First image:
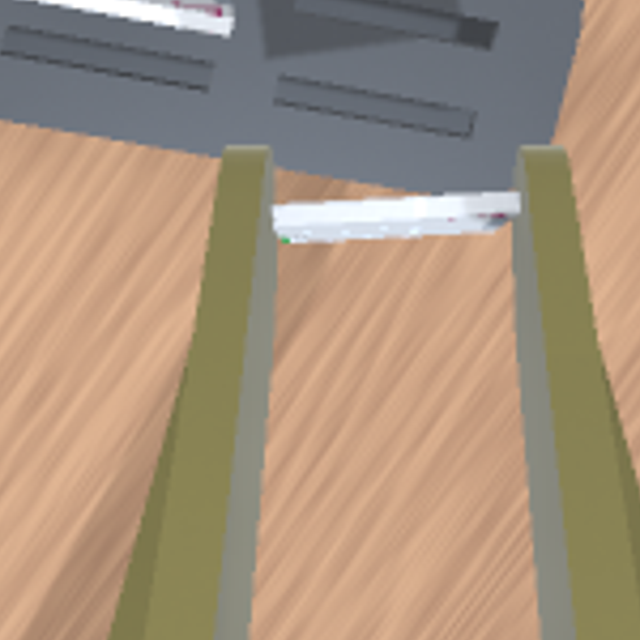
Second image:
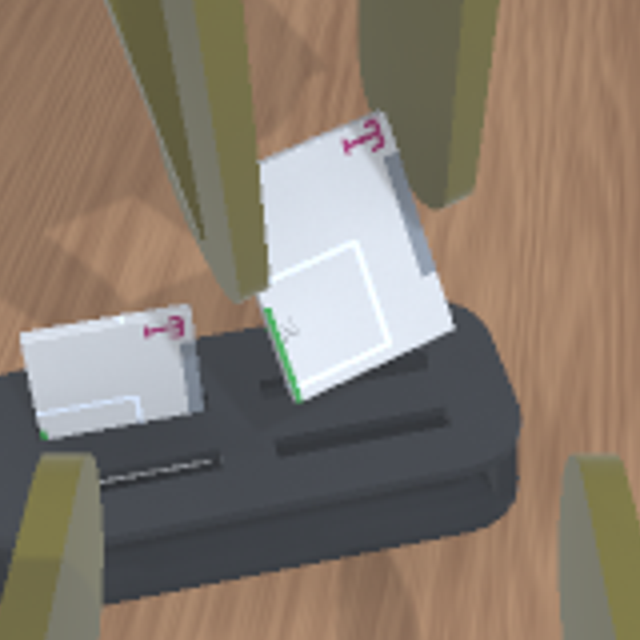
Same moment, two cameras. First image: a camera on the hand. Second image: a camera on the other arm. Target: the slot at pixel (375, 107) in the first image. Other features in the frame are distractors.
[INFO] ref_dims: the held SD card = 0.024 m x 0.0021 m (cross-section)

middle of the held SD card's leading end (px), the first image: [388, 228]
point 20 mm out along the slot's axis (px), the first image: [397, 163]
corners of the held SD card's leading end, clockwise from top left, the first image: [282, 224], [492, 213], [493, 231], [283, 243]
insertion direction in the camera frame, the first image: [-0.13, -0.19, 0.97]
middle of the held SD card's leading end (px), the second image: [374, 364]
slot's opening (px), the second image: [363, 432]
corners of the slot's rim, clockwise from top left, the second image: [273, 438], [445, 406], [452, 425], [278, 458]
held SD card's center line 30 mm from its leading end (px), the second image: [305, 159]
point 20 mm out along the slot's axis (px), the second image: [358, 333]
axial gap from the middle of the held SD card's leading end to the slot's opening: 21.2 mm
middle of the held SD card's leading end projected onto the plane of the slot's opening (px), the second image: [378, 469]
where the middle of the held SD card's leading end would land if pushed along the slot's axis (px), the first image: [366, 163]
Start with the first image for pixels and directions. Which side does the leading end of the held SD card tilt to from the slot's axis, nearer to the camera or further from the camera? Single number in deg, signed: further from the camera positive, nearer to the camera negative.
26
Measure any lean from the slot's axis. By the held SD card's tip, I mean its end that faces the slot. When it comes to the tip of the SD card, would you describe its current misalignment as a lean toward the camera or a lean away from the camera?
Away
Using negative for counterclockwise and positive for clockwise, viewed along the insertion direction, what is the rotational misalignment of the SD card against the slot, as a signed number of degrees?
-14°
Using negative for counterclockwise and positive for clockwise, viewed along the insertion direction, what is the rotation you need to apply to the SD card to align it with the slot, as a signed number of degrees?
+14°
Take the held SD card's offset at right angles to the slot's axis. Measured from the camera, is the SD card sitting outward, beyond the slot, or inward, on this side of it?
Outward
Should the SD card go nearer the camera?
Yes
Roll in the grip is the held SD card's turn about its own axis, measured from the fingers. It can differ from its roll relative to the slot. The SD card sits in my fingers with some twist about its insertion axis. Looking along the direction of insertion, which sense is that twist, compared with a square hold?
Counterclockwise
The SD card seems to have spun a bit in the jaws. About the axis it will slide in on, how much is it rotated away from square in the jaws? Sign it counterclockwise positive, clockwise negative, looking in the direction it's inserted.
3°
